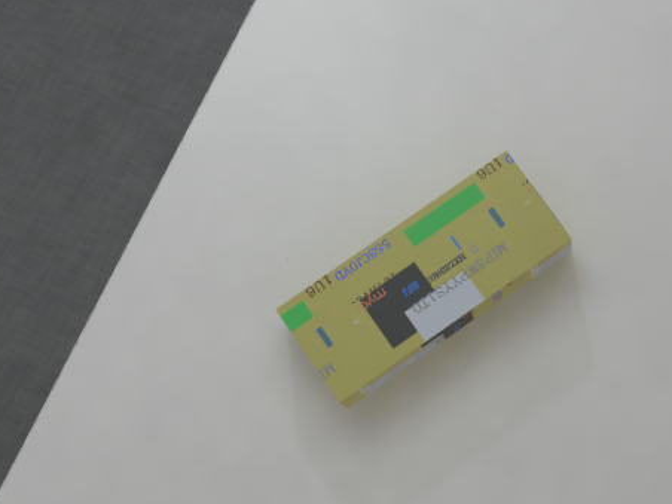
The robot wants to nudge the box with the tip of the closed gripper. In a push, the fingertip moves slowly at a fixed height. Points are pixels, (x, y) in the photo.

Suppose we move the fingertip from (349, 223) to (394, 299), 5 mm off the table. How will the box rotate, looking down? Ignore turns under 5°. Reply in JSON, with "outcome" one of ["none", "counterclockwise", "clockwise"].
{"outcome": "counterclockwise"}
